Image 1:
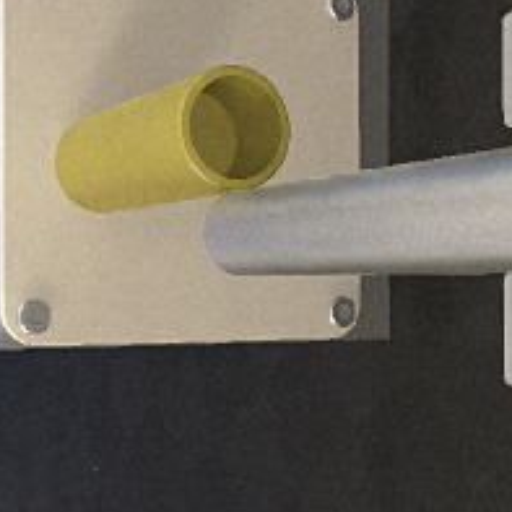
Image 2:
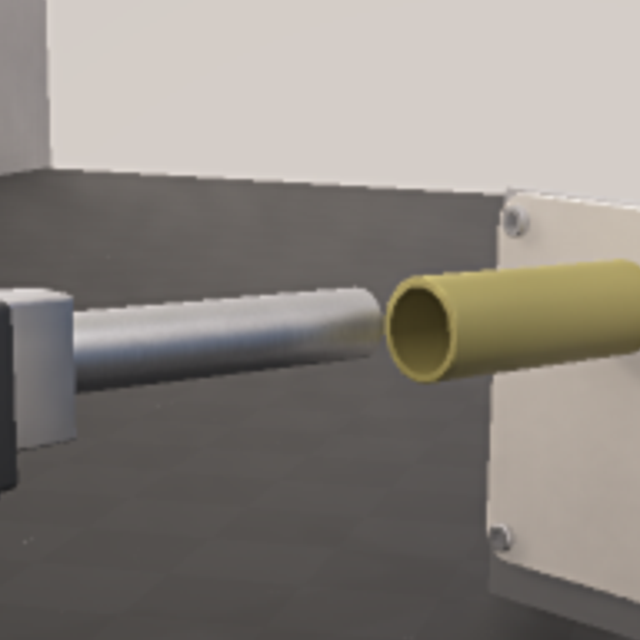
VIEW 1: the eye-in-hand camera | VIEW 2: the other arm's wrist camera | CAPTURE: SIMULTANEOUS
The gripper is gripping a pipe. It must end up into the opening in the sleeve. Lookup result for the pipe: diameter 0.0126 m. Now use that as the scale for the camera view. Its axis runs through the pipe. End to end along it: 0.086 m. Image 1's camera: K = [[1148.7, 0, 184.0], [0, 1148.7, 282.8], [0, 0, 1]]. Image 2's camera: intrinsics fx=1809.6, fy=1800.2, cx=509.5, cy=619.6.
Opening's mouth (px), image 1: x=236, y=127
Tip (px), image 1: x=241, y=233
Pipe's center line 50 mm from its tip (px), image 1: x=463, y=214
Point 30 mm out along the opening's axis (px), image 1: x=351, y=96
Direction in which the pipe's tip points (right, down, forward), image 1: [-0.43, 0.00, 0.90]
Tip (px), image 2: x=359, y=323
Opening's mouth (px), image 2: x=420, y=330
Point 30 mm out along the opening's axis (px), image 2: x=286, y=346
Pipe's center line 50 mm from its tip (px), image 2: x=124, y=347
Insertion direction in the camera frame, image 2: [0.68, -0.20, 0.70]
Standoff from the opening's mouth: 0.2 mm
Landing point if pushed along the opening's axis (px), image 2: x=360, y=323
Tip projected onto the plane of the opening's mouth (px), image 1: x=241, y=233
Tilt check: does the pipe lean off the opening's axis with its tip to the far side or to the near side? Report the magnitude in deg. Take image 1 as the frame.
Far side, 0.1 degrees
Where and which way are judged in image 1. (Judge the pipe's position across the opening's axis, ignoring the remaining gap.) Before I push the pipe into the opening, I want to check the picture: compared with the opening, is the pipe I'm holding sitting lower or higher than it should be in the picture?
lower
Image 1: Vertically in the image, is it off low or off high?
Low
